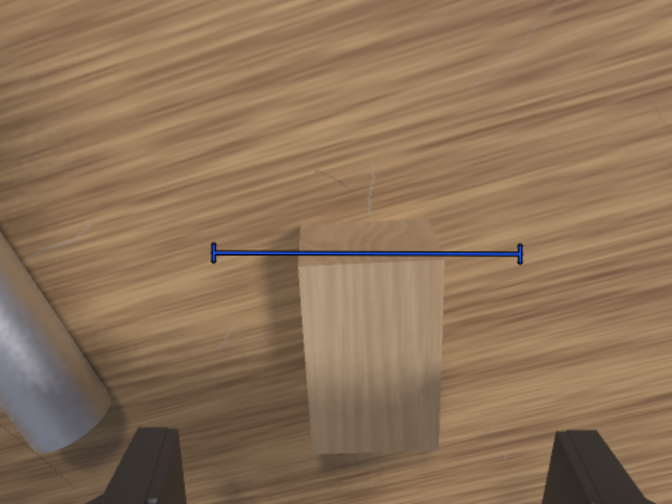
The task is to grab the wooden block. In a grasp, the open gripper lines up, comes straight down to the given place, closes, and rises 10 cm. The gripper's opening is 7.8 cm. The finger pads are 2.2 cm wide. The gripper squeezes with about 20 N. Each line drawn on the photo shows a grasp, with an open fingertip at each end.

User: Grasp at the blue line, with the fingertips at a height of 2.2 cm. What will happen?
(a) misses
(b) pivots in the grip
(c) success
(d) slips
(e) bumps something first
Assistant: c
